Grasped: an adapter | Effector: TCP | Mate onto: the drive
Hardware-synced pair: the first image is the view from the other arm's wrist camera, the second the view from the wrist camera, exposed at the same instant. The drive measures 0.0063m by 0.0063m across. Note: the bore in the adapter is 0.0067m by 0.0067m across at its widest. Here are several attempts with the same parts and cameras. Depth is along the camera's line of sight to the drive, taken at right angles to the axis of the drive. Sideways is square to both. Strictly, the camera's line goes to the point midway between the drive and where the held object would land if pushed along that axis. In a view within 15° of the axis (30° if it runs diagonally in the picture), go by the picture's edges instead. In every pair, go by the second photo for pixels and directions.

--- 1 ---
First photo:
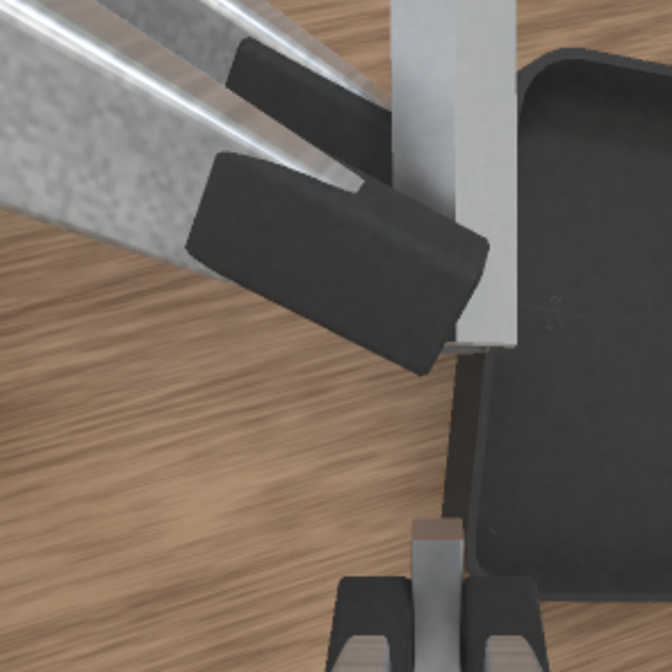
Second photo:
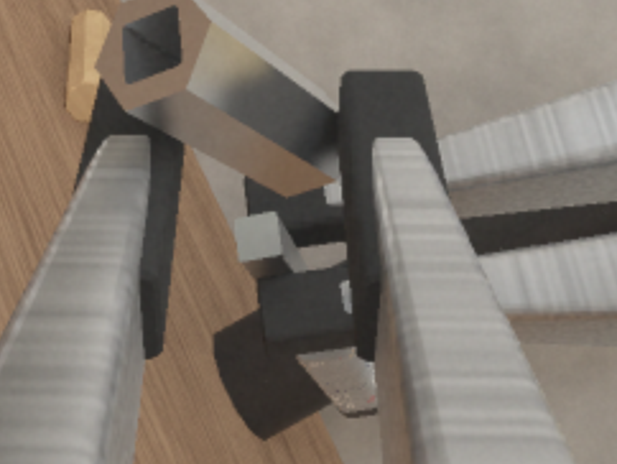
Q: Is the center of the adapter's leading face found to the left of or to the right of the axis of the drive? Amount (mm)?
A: 11 mm right
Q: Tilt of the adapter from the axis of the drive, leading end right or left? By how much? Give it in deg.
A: 17° right
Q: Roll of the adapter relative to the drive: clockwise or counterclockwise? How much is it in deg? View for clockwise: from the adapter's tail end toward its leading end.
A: 0°
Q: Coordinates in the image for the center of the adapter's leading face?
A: [305, 143]
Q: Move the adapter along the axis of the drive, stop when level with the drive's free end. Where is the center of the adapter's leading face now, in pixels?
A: [333, 208]
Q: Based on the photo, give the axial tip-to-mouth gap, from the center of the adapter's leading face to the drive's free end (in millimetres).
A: 25

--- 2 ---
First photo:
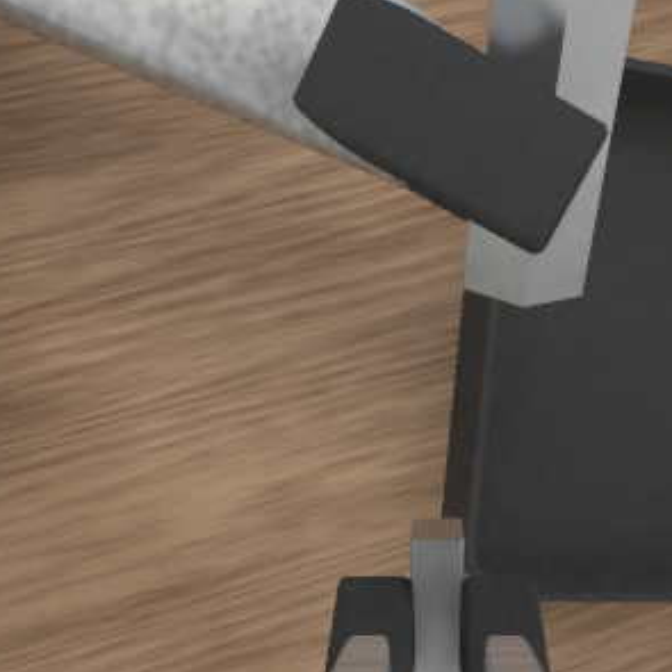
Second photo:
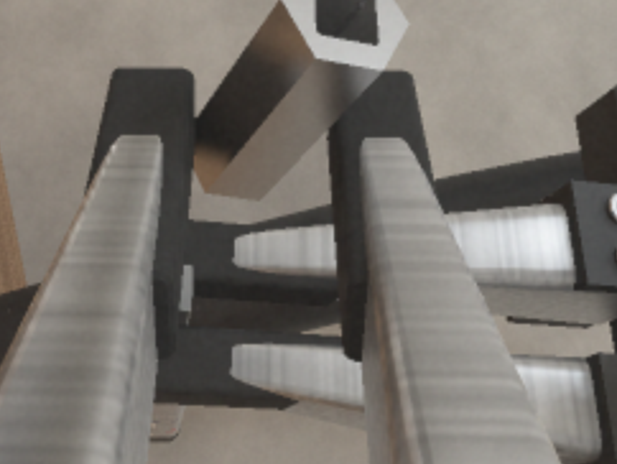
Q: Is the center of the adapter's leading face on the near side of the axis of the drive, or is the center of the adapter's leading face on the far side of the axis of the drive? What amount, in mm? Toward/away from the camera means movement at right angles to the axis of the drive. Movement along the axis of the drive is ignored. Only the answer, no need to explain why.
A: 9 mm to the far side
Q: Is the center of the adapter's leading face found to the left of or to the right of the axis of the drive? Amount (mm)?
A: 5 mm right
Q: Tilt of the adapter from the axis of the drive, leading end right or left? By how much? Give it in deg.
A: 14° left
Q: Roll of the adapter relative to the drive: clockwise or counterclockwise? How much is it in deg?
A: 0°
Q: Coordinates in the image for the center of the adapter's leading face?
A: [232, 151]
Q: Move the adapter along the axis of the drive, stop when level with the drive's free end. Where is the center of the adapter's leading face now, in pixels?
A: [215, 228]
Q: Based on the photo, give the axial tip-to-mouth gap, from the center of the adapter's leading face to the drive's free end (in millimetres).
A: 31

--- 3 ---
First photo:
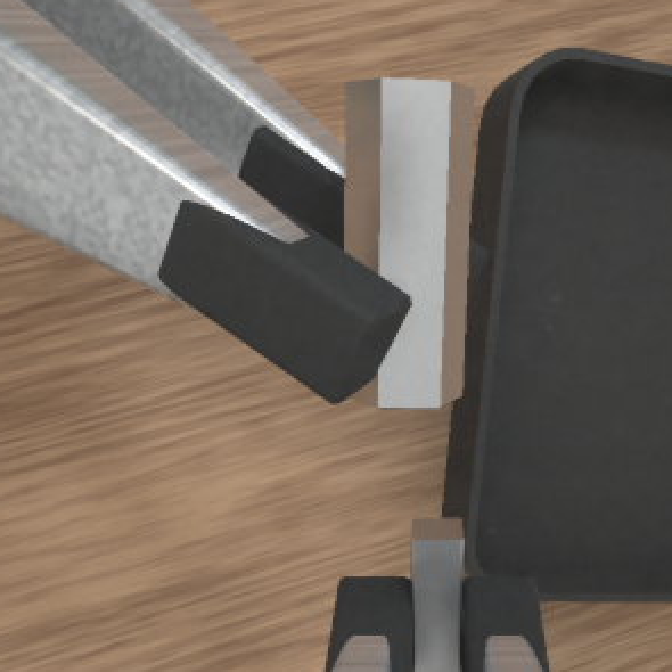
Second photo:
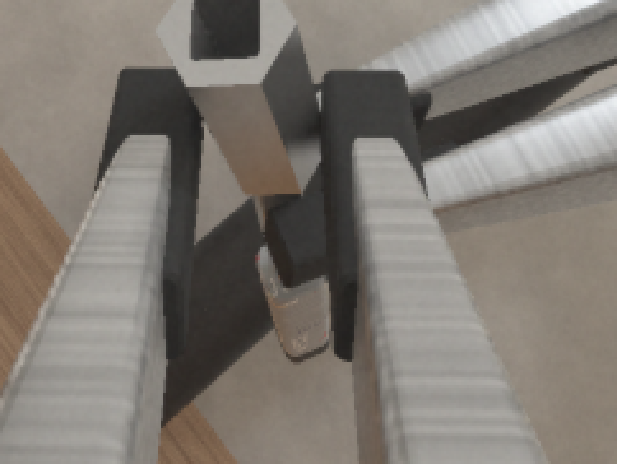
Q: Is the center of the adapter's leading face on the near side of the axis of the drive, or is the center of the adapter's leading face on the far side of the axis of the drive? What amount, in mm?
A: 4 mm to the near side
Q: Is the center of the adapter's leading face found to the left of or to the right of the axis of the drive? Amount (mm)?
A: 1 mm right
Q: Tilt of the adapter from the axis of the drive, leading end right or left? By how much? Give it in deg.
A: 4° right
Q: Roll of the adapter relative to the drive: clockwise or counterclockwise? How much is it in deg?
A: 23° clockwise
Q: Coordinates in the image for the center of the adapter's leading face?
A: [273, 147]
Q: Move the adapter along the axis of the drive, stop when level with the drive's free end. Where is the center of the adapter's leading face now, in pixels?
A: [281, 189]
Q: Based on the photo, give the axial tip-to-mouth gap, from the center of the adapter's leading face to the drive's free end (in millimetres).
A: 17

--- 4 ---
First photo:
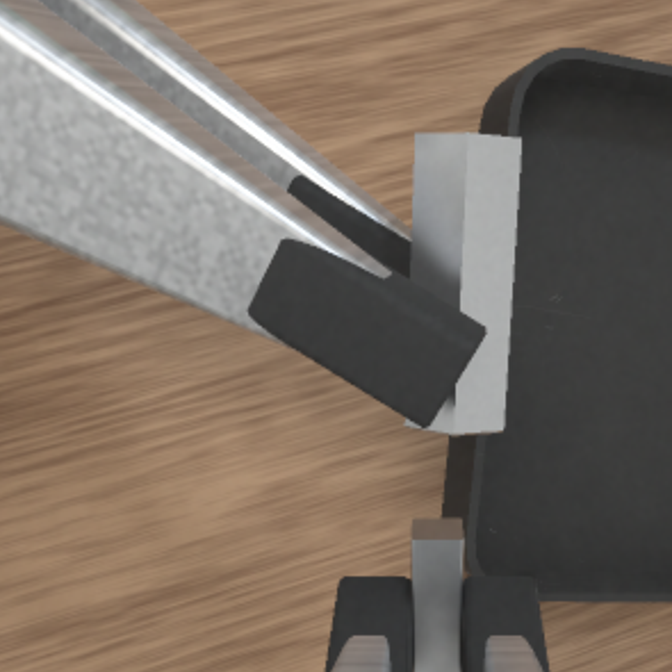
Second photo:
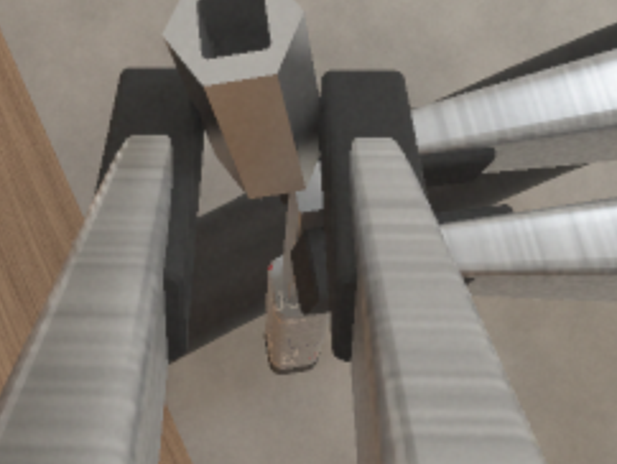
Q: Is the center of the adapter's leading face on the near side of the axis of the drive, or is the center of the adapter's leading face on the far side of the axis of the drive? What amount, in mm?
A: 0 mm
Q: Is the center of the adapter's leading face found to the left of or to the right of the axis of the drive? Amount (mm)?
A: 7 mm left
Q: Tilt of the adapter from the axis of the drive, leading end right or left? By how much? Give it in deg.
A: 7° right
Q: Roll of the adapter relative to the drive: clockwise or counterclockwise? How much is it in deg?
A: 2° clockwise
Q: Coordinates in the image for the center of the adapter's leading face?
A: [271, 148]
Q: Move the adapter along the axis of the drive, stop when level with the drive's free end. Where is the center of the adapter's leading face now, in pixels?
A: [270, 177]
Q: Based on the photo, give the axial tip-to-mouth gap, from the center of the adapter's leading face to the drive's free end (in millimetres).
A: 11
